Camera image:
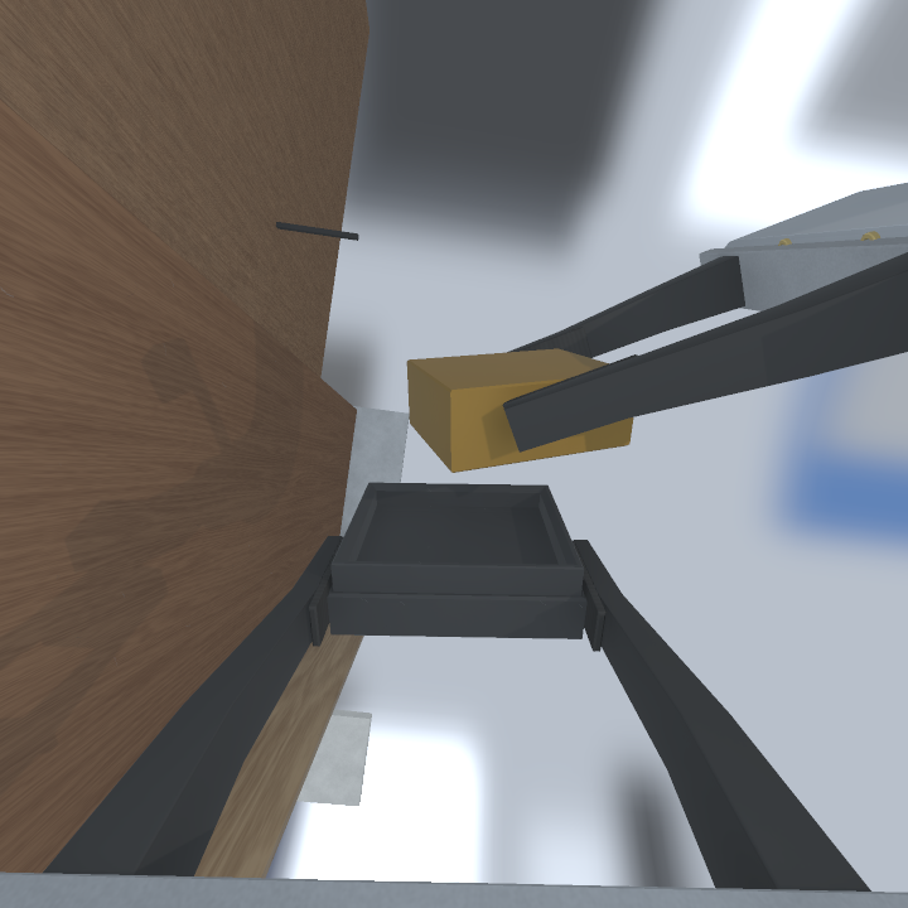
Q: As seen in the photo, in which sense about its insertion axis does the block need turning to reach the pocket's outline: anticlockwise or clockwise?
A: clockwise

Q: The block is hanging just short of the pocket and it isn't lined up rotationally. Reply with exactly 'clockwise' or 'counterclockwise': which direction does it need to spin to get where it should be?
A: clockwise

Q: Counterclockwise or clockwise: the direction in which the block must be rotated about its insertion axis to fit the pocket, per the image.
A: clockwise

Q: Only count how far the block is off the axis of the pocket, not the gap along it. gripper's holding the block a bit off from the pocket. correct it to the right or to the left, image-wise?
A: to the left

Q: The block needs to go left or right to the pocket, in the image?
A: Left

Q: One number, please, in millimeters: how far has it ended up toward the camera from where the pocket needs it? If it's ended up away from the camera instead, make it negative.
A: -13 mm

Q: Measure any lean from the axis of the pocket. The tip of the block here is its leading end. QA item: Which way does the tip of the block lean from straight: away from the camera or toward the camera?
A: The tip leans 2° away from the camera.

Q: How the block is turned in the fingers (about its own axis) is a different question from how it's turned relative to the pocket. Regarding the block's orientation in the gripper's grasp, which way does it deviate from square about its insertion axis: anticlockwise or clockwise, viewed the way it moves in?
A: Anticlockwise
